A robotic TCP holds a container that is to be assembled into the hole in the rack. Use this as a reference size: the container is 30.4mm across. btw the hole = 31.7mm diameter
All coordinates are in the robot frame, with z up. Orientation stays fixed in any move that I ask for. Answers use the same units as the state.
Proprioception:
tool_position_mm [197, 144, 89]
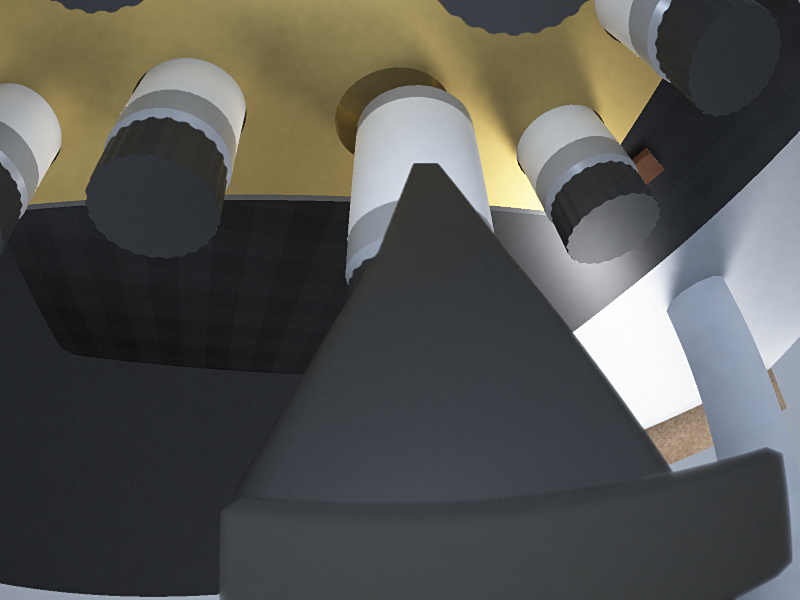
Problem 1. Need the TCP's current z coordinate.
89 mm

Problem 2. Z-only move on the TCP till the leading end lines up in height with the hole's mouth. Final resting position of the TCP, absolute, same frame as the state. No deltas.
[197, 144, 86]
